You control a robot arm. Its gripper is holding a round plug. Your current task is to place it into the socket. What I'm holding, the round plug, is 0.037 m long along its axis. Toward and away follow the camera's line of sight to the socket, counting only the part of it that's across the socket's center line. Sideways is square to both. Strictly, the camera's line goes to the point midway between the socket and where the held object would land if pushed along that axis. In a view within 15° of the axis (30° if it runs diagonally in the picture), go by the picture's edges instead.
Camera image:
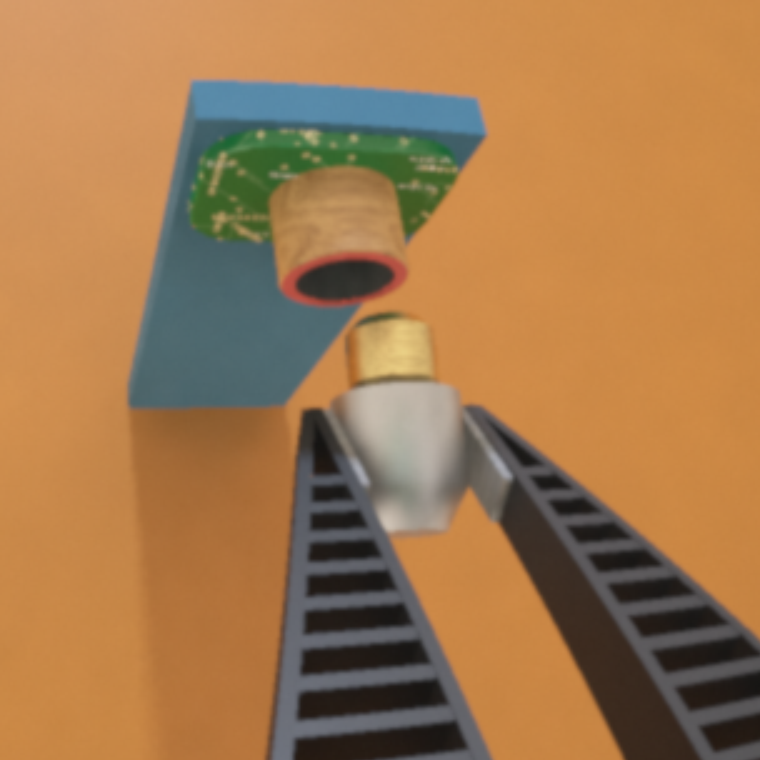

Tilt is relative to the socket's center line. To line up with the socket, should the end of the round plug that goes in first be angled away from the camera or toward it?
away
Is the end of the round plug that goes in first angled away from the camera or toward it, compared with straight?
toward
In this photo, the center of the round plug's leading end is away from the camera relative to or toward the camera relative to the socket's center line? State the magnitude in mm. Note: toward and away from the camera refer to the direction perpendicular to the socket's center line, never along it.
Away, 16 mm
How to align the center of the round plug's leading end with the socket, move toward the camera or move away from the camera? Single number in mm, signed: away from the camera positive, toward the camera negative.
-16
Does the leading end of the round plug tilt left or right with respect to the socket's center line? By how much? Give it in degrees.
Right, 2.2°
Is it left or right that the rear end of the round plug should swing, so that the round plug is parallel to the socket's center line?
Right
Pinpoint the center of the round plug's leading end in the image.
[387, 322]
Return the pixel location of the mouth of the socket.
[344, 280]
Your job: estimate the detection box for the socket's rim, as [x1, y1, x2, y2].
[294, 258, 394, 300]
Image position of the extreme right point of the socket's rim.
[394, 274]
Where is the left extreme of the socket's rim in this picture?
[295, 287]
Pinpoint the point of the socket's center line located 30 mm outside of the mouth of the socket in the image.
[367, 462]
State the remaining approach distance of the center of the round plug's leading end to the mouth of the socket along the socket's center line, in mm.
2 mm
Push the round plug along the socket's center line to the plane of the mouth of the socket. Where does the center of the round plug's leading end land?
[386, 312]
